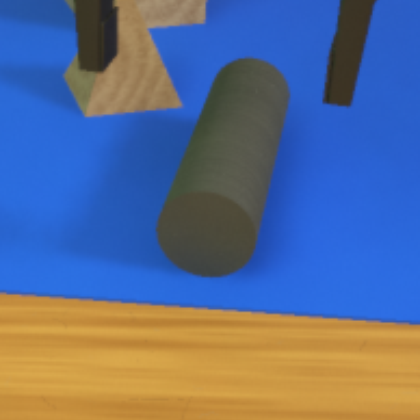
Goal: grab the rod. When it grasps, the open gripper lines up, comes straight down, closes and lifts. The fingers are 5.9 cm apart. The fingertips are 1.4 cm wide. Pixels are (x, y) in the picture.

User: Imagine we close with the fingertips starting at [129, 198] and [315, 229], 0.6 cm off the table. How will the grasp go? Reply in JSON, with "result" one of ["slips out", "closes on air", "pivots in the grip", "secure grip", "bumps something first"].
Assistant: {"result": "secure grip"}
